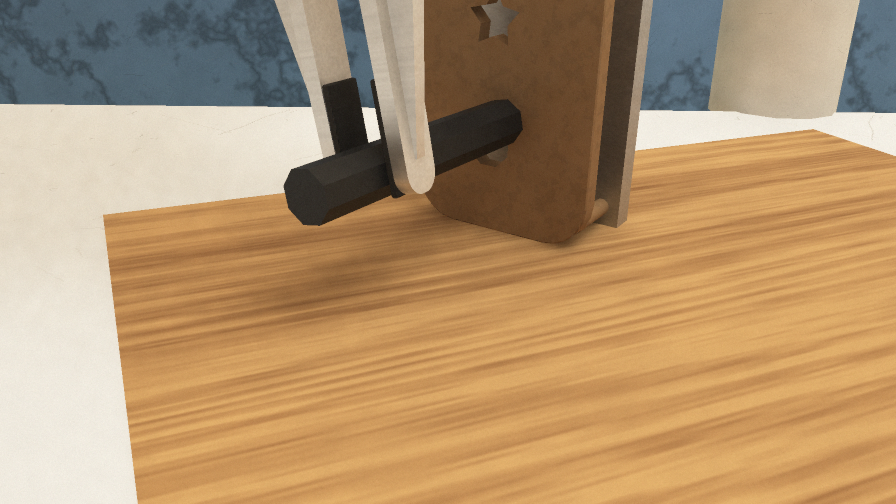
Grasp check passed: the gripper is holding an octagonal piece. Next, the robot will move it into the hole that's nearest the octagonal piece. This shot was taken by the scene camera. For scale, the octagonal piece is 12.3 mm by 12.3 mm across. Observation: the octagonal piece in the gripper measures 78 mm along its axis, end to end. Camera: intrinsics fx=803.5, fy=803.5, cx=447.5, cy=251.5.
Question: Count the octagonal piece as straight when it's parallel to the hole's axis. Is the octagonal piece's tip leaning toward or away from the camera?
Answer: It's leaning toward the camera.

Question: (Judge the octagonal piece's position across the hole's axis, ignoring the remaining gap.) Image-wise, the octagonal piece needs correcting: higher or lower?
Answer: Lower

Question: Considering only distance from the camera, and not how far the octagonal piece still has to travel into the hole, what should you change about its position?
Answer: Move it farther from the camera

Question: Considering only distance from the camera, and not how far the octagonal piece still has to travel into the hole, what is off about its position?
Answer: It is too close to the camera
